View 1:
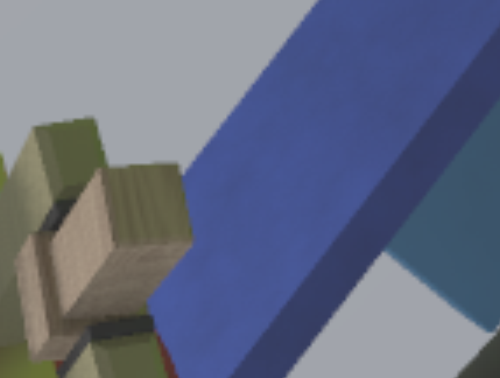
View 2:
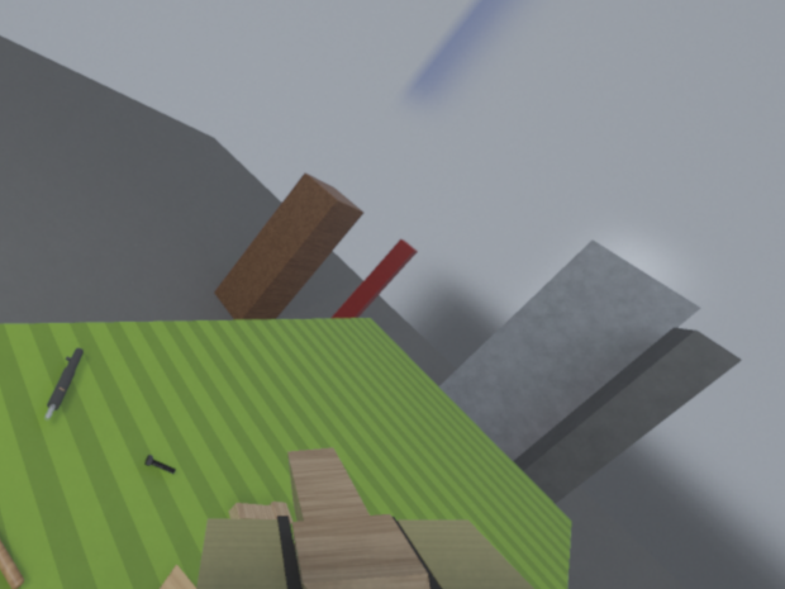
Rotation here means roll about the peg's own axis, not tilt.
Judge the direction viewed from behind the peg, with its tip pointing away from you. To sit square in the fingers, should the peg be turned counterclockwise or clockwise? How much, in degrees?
Clockwise, 5°

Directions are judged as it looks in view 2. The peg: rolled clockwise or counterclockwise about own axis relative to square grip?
Counterclockwise
